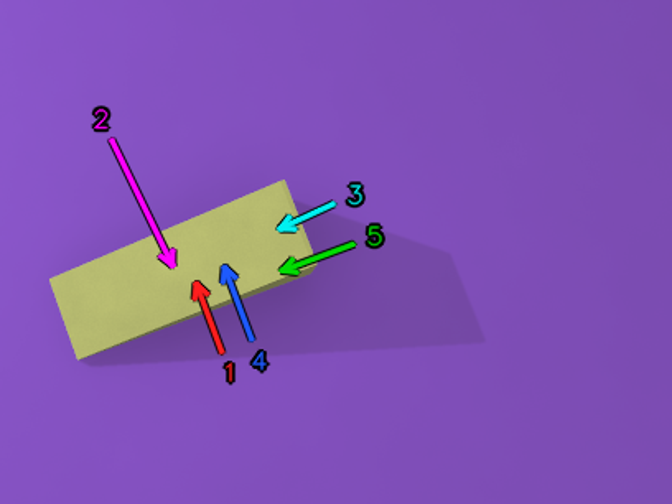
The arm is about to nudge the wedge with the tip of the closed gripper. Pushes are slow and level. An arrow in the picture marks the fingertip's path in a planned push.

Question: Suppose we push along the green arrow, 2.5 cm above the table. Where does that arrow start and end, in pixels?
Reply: From (353, 244) to (282, 270)

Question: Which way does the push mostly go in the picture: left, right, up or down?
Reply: left

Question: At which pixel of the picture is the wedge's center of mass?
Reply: (212, 261)

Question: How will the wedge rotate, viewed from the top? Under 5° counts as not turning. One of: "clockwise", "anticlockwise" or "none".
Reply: clockwise
